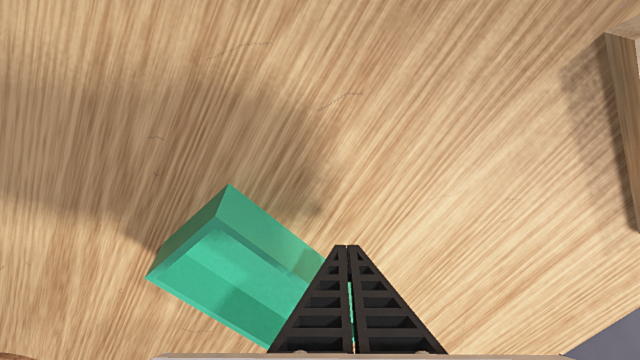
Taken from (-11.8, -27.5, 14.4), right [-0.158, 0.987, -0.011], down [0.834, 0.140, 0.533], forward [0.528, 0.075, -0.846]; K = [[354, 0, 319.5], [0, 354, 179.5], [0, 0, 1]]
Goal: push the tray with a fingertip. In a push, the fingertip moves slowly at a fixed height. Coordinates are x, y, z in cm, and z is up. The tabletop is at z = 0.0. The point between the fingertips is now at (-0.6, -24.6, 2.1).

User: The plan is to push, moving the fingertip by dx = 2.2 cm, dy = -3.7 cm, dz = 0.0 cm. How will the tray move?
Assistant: It slides, and turns counterclockwise by about 20° (seen from above).
